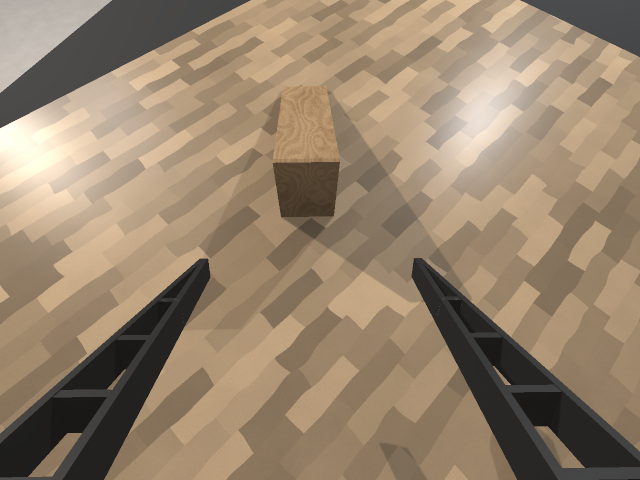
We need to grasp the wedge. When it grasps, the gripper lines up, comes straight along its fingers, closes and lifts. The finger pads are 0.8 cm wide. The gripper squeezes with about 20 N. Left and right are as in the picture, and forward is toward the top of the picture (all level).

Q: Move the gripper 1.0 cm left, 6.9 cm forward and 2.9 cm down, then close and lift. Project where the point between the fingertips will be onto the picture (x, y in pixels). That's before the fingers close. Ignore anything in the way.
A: (293, 166)

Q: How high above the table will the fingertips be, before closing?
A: 2.2 cm

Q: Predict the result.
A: It's held firmly, and lifts cleanly.

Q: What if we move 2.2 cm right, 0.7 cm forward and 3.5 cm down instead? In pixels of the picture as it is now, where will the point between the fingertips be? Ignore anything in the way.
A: (360, 282)

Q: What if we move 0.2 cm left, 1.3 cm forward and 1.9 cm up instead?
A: (306, 208)

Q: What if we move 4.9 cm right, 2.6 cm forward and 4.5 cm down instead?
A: (407, 254)

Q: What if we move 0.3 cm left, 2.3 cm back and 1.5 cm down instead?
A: (303, 341)

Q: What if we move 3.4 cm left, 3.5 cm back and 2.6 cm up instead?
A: (173, 356)
